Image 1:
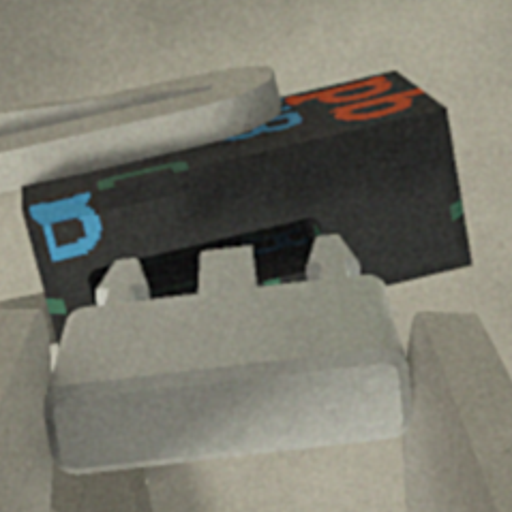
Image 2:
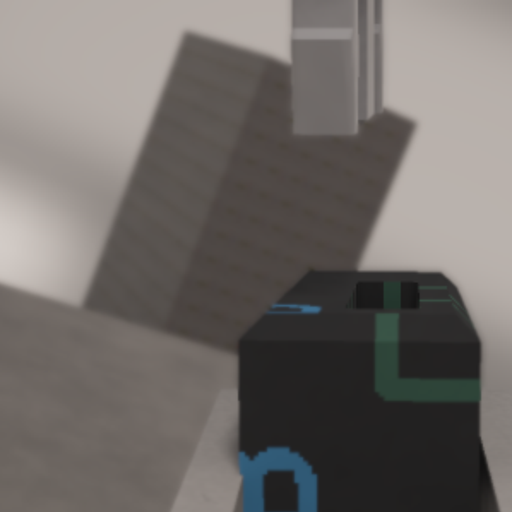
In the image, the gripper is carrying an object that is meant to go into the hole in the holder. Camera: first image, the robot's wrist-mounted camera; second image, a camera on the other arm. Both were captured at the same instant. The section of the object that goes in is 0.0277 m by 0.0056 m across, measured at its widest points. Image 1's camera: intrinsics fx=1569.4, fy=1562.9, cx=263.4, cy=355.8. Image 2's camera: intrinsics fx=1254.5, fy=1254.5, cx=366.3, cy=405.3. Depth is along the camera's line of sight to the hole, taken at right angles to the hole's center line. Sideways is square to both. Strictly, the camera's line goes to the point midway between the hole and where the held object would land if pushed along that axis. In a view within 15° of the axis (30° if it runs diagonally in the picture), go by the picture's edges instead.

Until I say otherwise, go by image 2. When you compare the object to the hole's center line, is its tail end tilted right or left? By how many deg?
0 deg
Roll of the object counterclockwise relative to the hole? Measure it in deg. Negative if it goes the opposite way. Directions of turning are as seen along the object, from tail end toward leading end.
-5
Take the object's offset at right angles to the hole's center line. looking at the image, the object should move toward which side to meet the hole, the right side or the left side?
the right side
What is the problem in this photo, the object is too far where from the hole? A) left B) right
A
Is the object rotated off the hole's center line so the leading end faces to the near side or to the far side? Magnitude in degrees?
7 deg to the far side
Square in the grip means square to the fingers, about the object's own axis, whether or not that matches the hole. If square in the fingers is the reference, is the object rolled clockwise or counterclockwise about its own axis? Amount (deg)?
8 deg counterclockwise
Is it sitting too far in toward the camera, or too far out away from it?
Too far out away from it
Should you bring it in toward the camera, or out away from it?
In toward the camera
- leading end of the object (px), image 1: (229, 271)
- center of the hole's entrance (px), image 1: (208, 268)
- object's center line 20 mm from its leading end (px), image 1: (229, 335)
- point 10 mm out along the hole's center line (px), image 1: (218, 293)
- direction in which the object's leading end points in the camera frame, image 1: [-0.02, -0.36, 0.93]
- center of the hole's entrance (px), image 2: (385, 293)
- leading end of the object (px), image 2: (342, 122)
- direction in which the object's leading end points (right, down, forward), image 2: [0.00, 0.95, 0.31]
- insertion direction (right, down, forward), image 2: [-0.01, 0.98, 0.18]
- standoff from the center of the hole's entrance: 17 mm
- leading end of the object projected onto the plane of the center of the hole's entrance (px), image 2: (342, 292)
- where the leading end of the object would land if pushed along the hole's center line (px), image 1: (212, 231)
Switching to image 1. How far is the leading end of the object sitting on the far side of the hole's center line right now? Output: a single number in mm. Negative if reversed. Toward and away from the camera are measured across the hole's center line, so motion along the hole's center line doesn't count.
-4
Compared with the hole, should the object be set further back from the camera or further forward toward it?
Further back
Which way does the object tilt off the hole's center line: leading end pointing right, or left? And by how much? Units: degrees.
7 deg right
